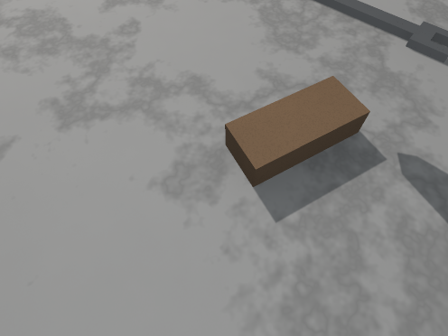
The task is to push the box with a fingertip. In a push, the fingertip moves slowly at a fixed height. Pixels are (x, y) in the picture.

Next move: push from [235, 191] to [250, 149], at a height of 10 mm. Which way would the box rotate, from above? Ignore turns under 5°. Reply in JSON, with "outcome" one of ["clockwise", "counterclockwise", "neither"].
{"outcome": "clockwise"}
